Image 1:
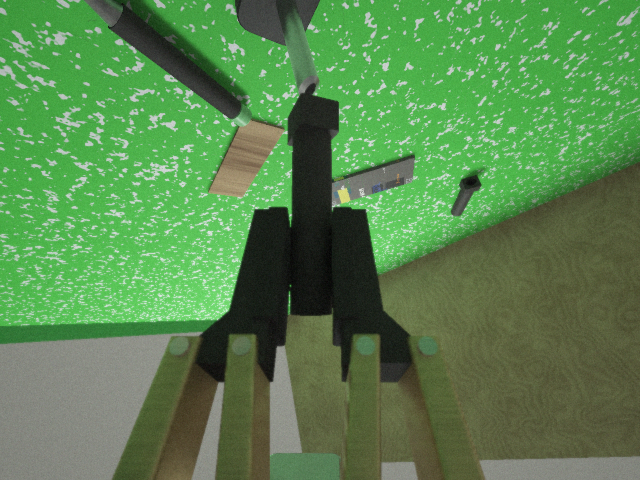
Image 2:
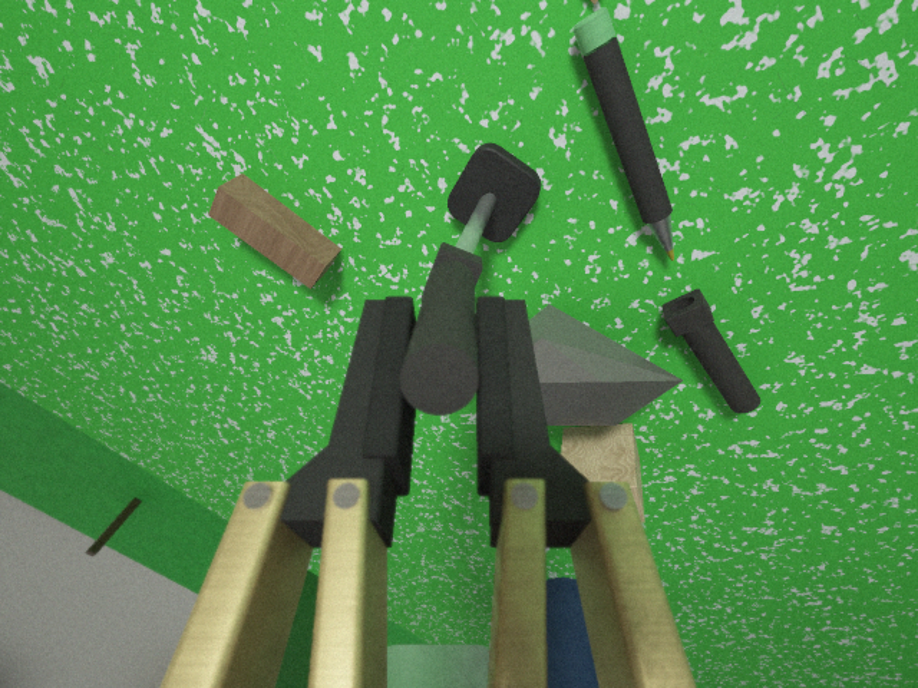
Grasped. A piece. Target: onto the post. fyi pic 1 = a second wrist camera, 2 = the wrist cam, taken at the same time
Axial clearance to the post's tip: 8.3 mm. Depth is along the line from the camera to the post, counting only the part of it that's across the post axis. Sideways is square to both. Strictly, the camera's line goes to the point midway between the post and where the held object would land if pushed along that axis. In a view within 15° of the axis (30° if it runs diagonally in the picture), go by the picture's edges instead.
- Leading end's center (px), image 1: (312, 109)
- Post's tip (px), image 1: (309, 91)
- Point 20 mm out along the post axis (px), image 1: (320, 129)
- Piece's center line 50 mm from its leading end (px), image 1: (311, 237)
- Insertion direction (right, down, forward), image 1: [-0.22, -0.90, 0.38]
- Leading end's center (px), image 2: (452, 274)
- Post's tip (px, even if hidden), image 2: (456, 266)
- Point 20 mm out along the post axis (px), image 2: (441, 295)
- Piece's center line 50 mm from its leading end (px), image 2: (446, 327)
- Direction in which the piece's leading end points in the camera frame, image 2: [0.00, -0.41, 0.91]
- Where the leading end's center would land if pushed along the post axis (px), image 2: (458, 263)
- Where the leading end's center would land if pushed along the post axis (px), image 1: (308, 94)

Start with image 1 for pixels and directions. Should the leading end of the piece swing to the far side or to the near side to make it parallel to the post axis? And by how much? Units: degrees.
Far side, 14°

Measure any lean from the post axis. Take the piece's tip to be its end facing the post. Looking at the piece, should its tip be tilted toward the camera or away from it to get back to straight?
away

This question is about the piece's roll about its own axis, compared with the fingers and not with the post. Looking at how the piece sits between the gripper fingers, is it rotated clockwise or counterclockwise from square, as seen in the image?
Clockwise

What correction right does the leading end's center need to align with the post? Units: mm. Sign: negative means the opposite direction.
1.0

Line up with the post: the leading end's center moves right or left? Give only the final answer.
Right

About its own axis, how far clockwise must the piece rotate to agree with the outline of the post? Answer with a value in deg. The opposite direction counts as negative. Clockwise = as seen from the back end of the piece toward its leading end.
10

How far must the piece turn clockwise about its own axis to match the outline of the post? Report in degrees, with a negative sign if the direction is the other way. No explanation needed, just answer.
10

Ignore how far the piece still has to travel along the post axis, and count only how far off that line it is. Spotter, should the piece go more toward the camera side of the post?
Yes

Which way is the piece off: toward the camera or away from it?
Away from the camera, 1.3 mm.

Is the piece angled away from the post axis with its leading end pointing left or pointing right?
Right

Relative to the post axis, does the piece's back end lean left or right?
Left

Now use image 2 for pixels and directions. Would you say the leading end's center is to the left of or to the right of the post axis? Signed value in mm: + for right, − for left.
0.2
